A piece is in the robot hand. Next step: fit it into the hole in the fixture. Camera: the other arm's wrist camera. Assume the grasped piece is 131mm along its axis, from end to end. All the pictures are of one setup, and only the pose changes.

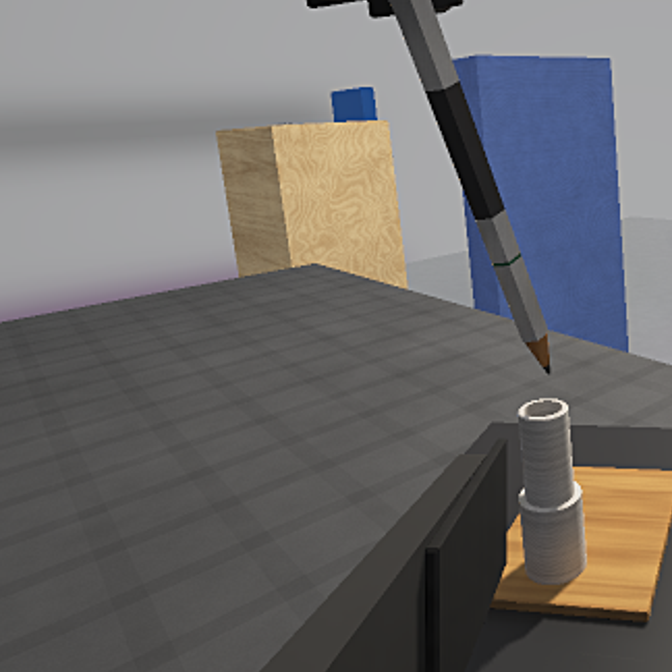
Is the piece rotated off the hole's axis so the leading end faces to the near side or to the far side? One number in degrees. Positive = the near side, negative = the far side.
-23
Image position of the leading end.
(549, 373)
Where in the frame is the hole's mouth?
(542, 408)
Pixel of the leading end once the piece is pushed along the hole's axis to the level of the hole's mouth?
(551, 401)

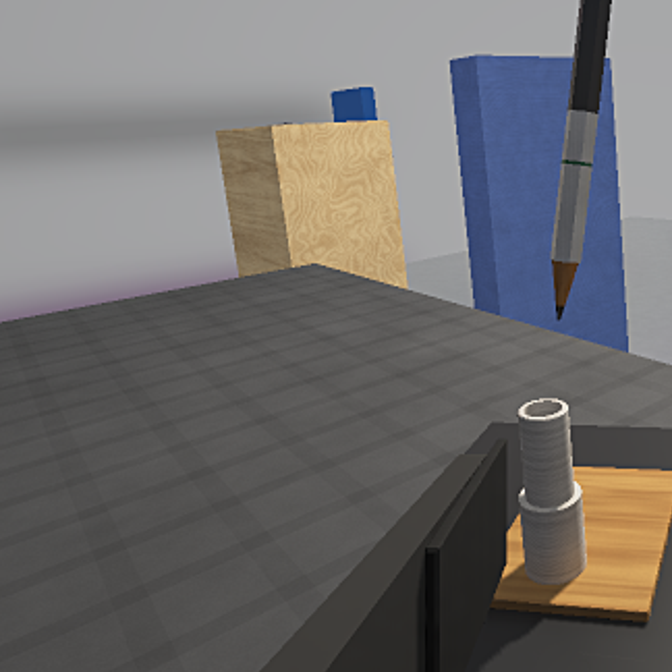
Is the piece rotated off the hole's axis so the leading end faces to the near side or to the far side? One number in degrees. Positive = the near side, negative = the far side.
5
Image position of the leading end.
(558, 320)
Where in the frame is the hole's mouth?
(542, 408)
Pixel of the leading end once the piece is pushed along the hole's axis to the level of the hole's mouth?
(565, 411)

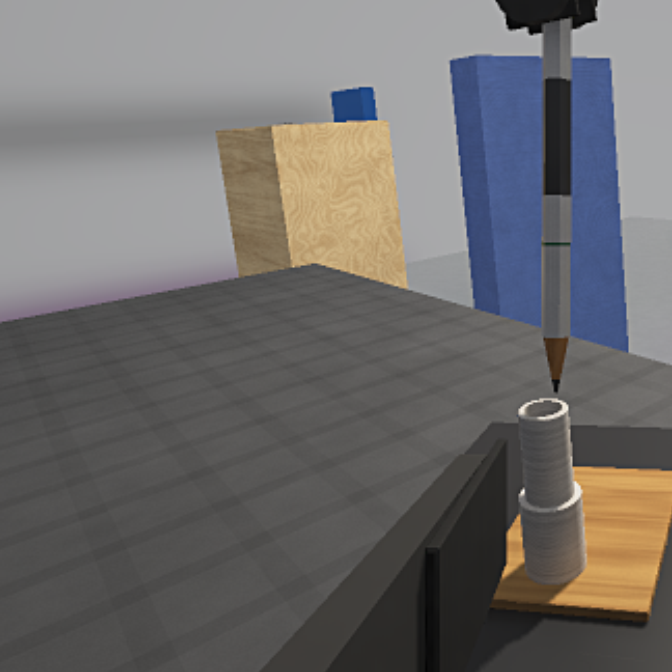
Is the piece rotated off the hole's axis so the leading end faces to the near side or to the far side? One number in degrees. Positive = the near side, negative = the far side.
9
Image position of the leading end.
(556, 392)
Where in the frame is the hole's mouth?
(542, 408)
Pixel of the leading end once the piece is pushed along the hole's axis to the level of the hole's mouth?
(556, 402)

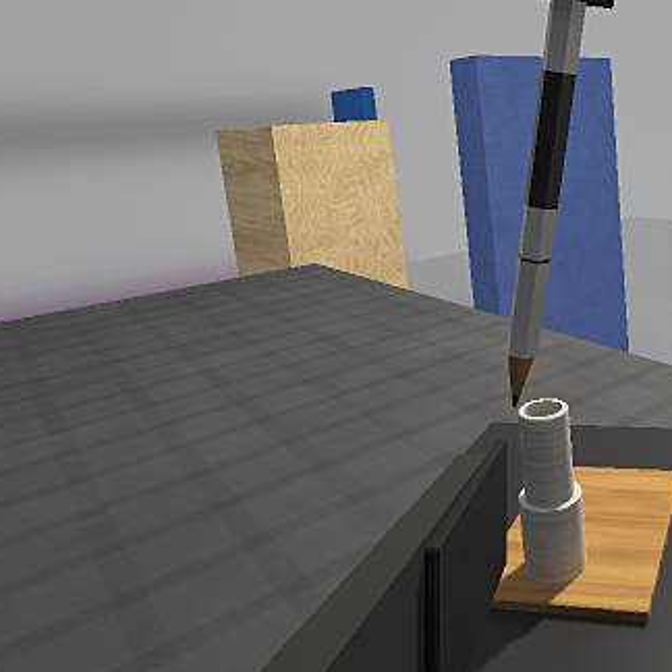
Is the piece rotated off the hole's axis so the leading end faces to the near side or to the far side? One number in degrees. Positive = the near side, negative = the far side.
-7
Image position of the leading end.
(514, 406)
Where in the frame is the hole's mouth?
(542, 408)
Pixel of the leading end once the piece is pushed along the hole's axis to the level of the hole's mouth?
(515, 422)

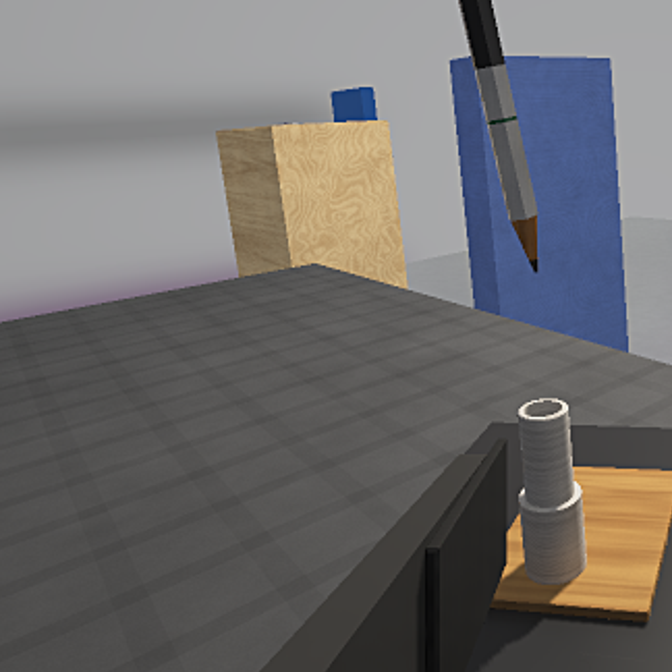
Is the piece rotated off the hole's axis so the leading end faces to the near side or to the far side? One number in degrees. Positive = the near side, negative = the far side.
-4
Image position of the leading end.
(536, 272)
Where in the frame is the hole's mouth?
(542, 408)
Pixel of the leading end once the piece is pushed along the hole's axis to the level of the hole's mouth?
(547, 403)

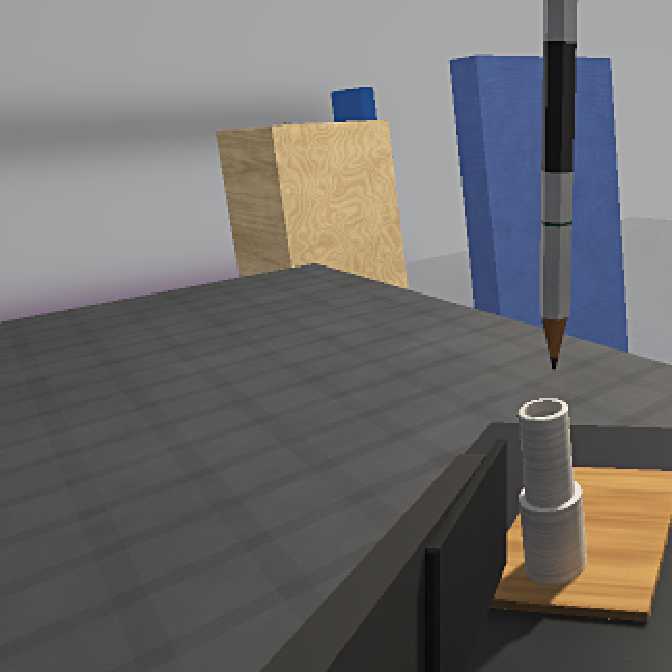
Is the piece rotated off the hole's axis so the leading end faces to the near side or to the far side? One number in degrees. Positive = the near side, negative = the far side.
-4
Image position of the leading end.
(553, 369)
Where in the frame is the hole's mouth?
(542, 408)
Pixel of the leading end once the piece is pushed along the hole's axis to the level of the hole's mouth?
(556, 404)

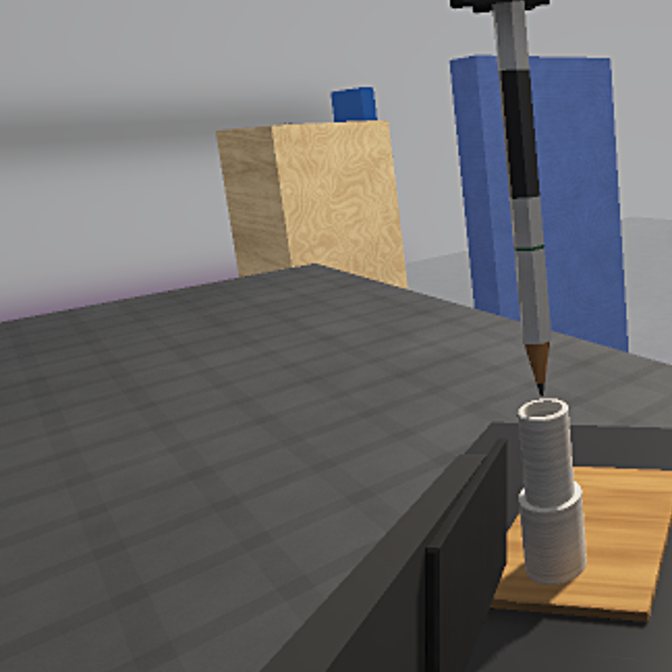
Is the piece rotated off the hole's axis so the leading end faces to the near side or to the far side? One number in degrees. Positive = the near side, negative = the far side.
0
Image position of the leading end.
(541, 395)
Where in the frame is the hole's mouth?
(542, 408)
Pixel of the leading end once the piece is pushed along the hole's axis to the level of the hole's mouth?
(542, 408)

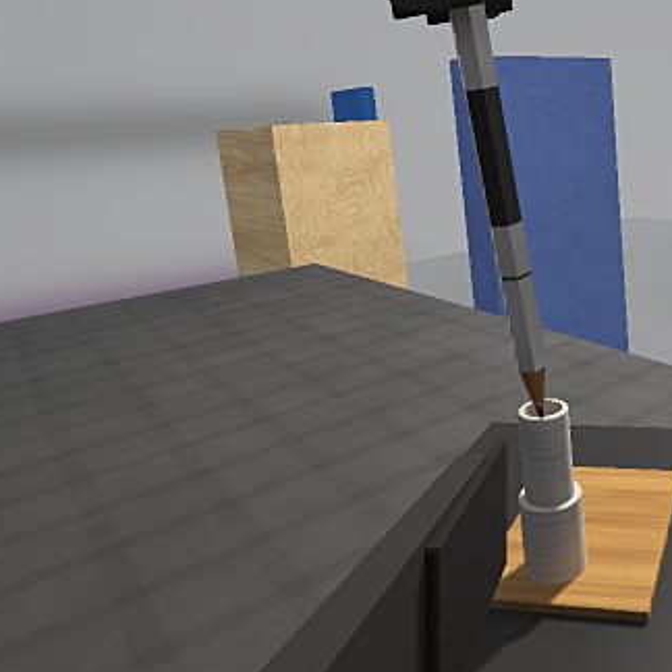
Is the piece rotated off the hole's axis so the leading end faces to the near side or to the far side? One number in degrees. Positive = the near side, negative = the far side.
-8
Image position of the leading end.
(541, 418)
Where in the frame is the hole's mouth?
(542, 408)
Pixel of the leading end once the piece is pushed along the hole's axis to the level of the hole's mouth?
(541, 418)
